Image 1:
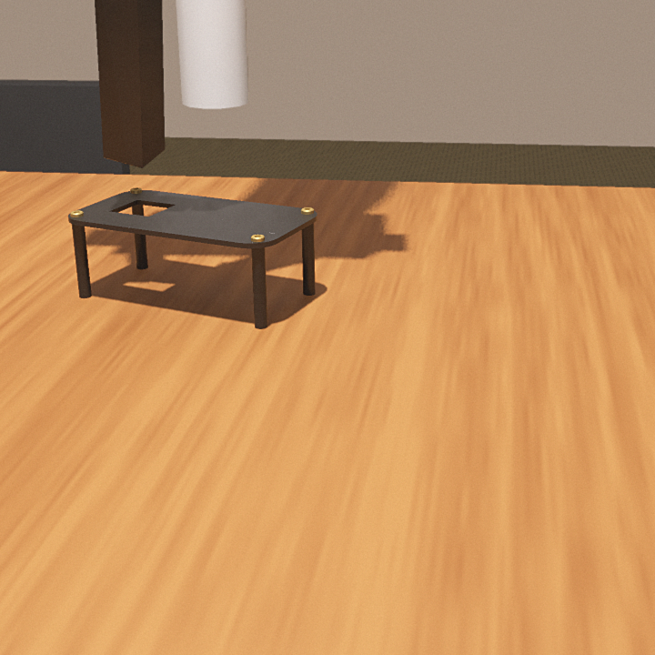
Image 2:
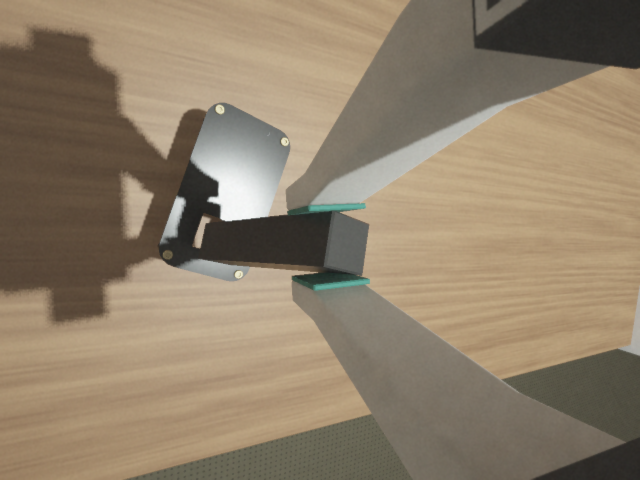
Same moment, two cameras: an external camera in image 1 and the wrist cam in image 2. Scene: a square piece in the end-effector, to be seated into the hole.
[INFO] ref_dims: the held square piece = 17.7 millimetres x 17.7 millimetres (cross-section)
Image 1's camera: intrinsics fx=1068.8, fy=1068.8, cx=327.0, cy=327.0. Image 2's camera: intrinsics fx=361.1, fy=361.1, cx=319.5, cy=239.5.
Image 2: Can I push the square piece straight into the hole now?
No. Tilt the square piece's tail end 14° left and 6° down in the image, pivoting on its tip. Turn it 4° clockwise, as seen from its tail end. Shift the square piece 3.1 mm right and 2.5 mm up in the image. Then guide it straight in.
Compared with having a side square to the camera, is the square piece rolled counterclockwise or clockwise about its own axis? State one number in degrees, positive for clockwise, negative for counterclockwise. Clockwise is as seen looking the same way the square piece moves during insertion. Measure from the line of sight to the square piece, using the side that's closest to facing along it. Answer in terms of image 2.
12
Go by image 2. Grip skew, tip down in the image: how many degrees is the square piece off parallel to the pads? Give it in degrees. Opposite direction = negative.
0
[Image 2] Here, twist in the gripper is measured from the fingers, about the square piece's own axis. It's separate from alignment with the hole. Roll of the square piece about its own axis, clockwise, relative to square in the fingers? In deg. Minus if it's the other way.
17
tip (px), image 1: (134, 154)
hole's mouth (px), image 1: (142, 207)
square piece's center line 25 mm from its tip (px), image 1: (132, 96)
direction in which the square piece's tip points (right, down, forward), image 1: [-0.07, 0.80, 0.59]
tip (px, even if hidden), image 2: (217, 244)
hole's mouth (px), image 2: (214, 235)
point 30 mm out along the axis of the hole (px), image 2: (228, 241)
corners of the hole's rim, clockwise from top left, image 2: (203, 212), (236, 224), (225, 256), (191, 246)
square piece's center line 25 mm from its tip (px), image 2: (243, 244)
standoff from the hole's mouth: 21.0 mm
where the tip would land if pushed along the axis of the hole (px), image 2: (209, 239)
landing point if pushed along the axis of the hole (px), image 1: (138, 205)
